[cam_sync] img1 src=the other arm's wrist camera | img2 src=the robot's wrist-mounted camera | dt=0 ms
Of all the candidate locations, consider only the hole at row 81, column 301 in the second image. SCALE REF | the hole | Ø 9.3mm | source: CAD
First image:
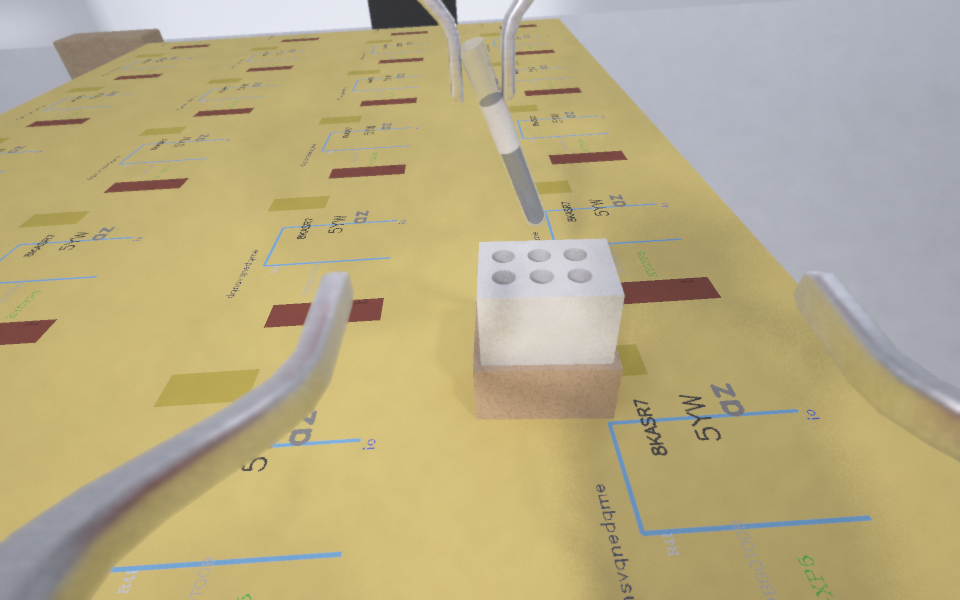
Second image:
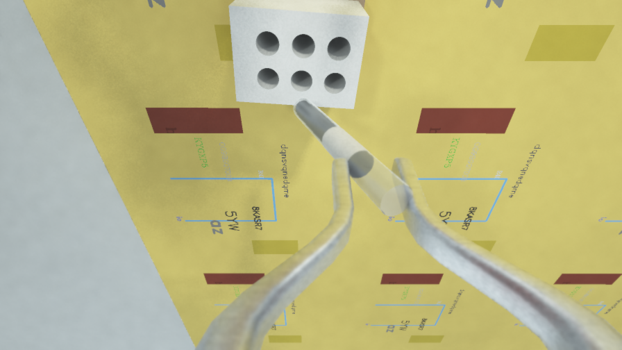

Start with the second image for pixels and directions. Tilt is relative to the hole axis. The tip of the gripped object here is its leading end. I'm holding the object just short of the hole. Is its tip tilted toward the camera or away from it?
Away from the camera.
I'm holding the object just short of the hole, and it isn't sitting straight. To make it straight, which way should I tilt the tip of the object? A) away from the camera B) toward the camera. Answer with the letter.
B
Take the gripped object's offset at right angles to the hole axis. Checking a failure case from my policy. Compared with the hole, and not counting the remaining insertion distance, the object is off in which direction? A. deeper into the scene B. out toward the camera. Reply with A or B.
A
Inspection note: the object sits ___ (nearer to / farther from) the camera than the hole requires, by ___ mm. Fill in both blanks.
Farther from, 6.2 mm
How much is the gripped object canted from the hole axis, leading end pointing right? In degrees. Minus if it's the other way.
-18
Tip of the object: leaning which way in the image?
Left
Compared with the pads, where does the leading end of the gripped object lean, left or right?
Left
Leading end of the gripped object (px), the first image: [538, 223]
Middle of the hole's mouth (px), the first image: [539, 255]
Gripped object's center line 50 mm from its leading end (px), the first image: [495, 110]
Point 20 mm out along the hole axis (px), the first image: [540, 210]
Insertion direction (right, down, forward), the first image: [0.05, 0.78, 0.62]
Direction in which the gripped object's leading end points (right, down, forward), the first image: [0.36, 0.63, 0.69]
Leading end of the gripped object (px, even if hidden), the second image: [300, 105]
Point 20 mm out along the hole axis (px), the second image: [300, 101]
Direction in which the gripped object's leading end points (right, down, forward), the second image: [-0.32, -0.47, 0.82]
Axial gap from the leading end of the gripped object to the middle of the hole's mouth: 11.0 mm
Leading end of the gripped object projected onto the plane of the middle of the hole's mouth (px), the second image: [301, 95]
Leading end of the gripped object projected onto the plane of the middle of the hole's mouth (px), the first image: [537, 247]
